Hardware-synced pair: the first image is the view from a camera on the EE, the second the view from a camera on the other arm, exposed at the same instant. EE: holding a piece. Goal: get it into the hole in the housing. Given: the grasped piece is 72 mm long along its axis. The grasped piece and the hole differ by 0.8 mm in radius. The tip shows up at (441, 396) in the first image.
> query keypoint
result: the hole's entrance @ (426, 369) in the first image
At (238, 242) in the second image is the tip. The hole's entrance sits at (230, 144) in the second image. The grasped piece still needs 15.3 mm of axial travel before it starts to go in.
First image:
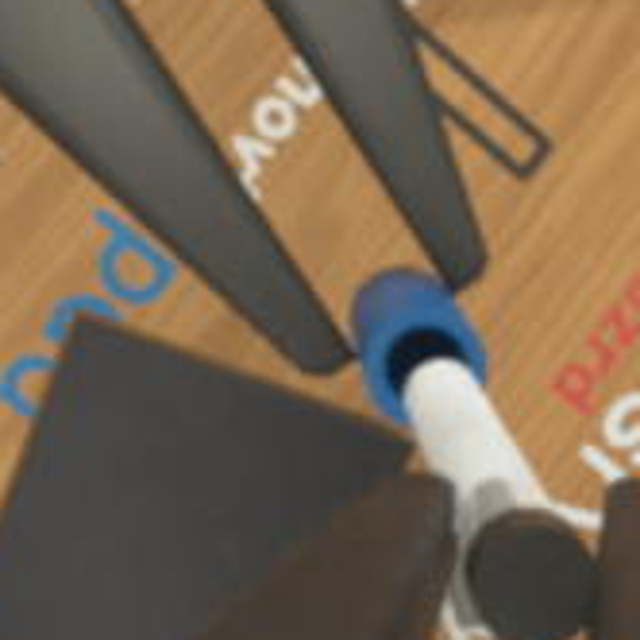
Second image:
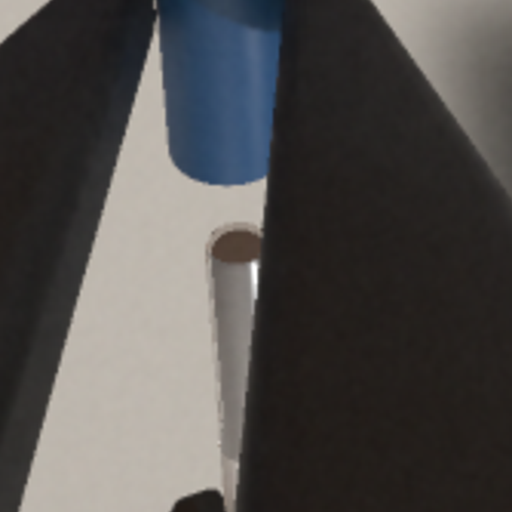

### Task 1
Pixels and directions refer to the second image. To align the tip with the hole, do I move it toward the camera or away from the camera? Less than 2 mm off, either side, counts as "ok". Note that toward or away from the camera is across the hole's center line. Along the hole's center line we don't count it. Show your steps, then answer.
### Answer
Tip at (238, 242), hole at (230, 144)
Gap along the axis ≈ 15.3 mm
Pushed straight in, it lands at (232, 143)
Its miss has a component of 0.7 px away from the camera
Scale that way ≈ 5.63 px/mm
Offset = 0.7 / 5.63 = 0.1 mm
Answer: ok
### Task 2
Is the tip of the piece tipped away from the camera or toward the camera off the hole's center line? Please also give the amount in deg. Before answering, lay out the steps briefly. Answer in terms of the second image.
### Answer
Tip at (238, 242)
20 mm back along its center line: (245, 358)
If it were straight, that would be at (244, 358)
The difference has a component of 0.1 px away from the camera
At about 5.94 px/mm, that's 0.1 / 5.94 = 0.0 mm
Its rear end leans asin(0.0 / 20) = 0° that way
Answer: 0°
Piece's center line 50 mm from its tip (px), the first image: (499, 513)
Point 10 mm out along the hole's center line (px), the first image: (434, 386)
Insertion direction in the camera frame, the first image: [-0.19, -0.26, 0.95]
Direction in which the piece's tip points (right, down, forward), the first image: [-0.19, -0.26, 0.95]
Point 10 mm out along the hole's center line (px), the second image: (234, 210)
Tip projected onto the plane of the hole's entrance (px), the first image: (429, 369)
